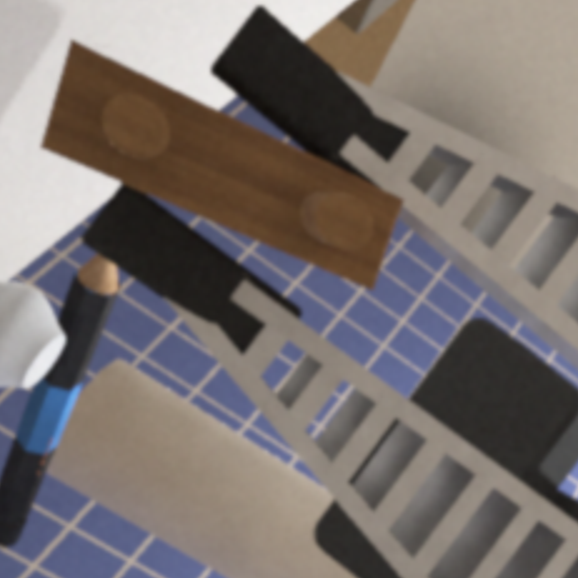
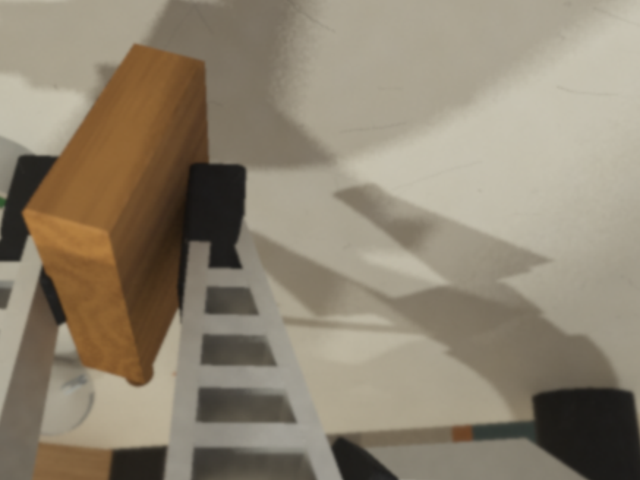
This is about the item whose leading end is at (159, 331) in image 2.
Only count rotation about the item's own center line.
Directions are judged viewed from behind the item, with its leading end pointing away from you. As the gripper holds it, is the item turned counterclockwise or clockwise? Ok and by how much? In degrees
clockwise, 16°
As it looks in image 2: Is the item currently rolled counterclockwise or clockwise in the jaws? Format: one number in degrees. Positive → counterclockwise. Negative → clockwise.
-16
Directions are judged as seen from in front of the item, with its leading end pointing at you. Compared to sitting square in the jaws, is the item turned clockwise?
no
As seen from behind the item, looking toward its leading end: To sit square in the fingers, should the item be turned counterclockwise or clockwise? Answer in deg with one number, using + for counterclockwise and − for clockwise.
+16
